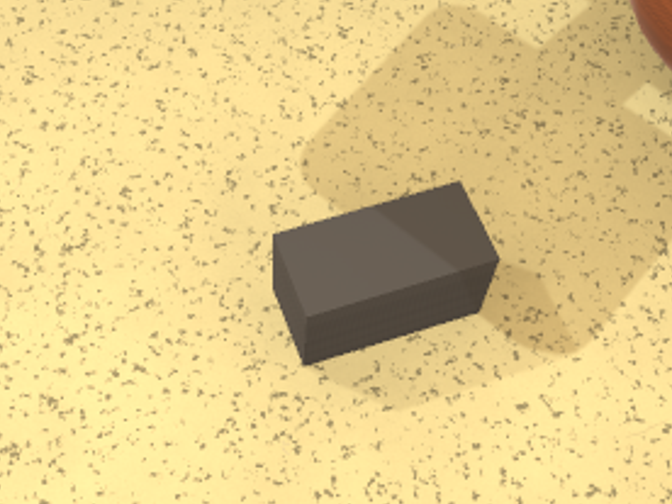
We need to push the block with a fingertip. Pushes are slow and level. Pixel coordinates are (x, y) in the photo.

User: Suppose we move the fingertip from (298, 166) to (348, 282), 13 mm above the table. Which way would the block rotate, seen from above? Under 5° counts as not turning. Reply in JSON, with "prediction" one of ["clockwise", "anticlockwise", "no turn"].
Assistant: {"prediction": "anticlockwise"}

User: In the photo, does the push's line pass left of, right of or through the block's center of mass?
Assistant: Left of it

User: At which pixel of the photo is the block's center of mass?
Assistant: (380, 275)

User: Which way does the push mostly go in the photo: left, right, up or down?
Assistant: down
